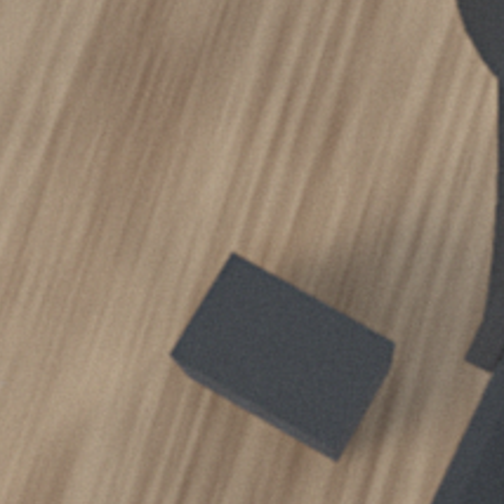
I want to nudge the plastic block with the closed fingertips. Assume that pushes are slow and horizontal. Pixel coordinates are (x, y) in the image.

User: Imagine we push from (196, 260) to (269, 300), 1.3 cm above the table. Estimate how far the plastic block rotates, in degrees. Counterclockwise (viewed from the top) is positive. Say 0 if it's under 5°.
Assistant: -18
